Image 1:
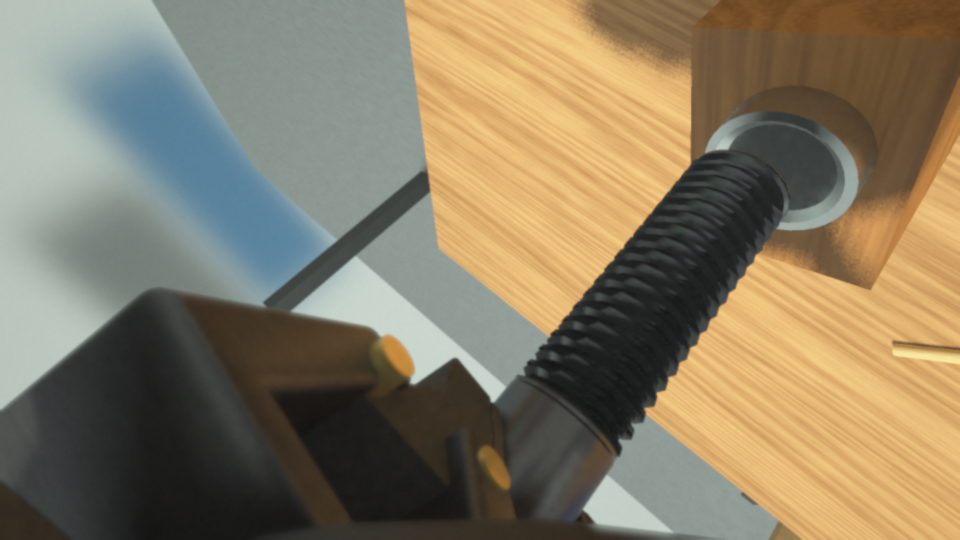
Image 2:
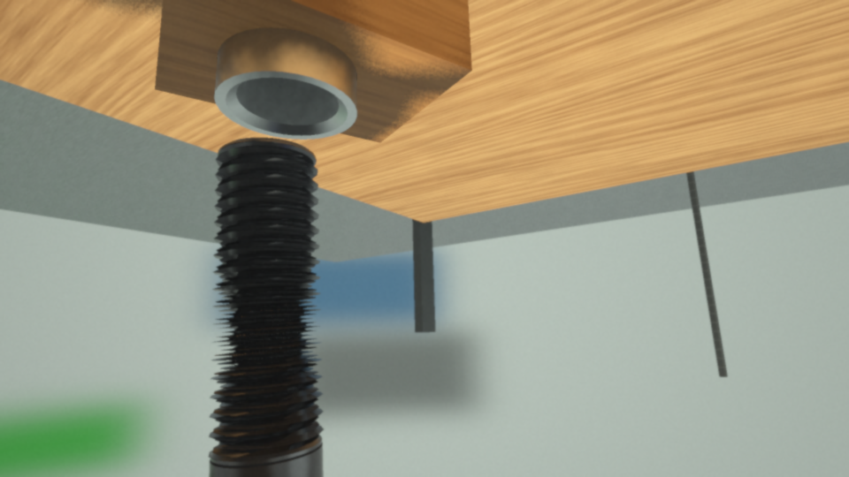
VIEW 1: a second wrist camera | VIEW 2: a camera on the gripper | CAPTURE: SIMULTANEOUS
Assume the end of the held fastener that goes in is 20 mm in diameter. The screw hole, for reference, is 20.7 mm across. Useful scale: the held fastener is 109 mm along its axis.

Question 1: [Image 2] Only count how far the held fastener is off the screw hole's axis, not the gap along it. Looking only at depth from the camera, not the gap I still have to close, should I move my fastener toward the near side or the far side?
Toward the near side.
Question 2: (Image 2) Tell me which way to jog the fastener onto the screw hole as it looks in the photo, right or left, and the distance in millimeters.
Right, 4 millimeters
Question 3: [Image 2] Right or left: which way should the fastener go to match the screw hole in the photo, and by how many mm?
Right, 4 mm
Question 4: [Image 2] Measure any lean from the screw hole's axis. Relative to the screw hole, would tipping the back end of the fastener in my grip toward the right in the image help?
No
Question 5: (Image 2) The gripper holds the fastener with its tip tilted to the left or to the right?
The tip is tilted to the left.
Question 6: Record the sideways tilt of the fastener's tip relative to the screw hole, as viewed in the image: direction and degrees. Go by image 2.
Left, 2°
